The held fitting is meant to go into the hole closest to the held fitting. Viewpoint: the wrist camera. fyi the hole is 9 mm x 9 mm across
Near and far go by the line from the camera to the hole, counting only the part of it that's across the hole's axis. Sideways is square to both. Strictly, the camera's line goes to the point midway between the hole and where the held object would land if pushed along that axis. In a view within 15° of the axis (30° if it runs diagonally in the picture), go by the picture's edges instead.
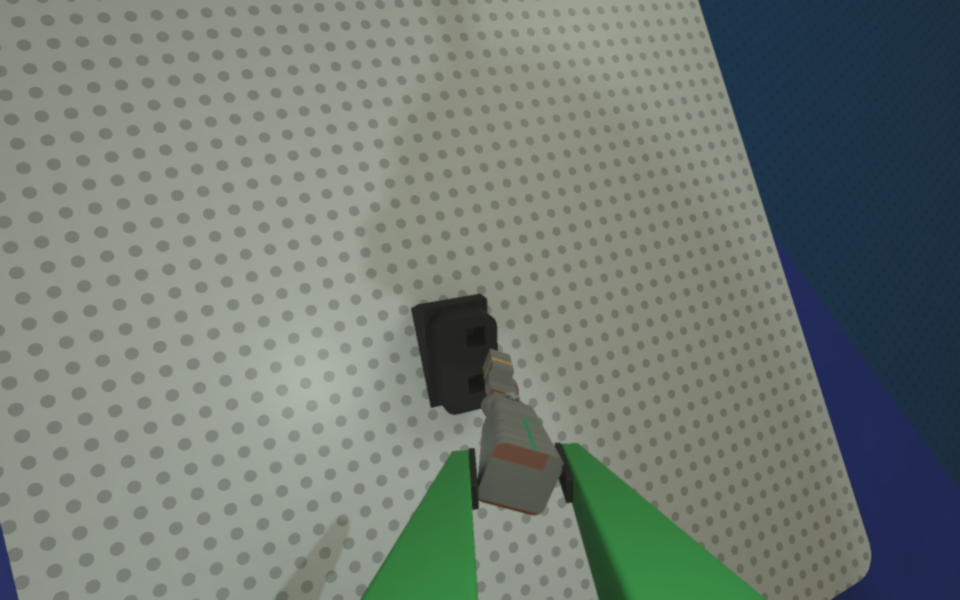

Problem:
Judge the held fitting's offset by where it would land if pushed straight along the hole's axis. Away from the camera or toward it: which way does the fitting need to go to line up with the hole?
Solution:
away
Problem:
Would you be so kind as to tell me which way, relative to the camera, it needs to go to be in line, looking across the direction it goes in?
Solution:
Away from the camera
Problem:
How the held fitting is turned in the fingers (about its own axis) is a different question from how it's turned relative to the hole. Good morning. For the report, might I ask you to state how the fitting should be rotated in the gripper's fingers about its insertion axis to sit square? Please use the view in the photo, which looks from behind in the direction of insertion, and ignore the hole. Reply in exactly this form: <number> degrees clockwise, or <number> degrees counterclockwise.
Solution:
22 degrees counterclockwise
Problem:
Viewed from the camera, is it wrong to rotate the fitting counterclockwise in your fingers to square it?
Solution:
No
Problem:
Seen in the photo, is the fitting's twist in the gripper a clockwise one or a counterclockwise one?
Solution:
It's a clockwise twist.
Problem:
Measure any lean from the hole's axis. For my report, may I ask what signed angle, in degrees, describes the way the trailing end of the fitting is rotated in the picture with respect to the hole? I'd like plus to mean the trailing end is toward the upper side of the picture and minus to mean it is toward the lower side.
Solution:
-15°
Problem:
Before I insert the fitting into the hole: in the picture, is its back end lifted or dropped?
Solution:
Dropped
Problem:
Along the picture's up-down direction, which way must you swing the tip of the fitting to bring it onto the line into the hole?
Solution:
Downward
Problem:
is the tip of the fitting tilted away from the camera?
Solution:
yes
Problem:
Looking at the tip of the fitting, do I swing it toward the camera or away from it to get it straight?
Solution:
Toward
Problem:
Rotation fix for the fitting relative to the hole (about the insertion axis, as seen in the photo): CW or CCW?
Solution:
CCW
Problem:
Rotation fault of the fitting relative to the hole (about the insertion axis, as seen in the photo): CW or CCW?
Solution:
CW
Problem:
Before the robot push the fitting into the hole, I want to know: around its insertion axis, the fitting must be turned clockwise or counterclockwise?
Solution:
Counterclockwise
